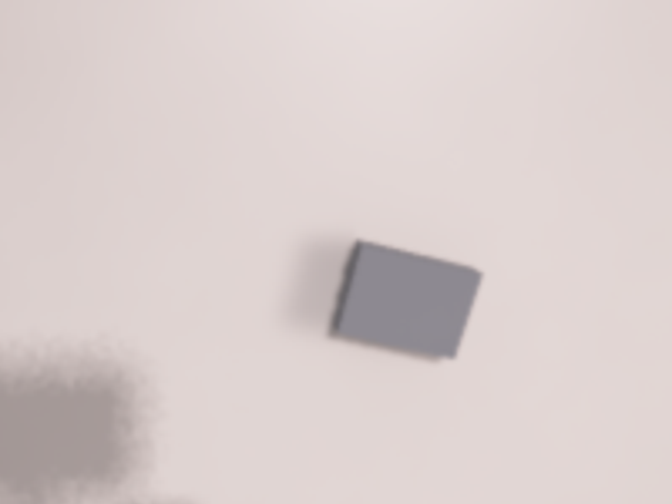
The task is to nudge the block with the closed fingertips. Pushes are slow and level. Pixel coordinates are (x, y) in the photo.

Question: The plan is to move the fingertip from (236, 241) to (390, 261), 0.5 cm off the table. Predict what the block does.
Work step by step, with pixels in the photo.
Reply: In the photo, it goes mostly right.
The center of mass is at (405, 299).
The push's line passes above the center of mass.
Pushing right, above the center of mass, turns it clockwise.
Answer: It slides, and turns clockwise by about 25° (seen from above).
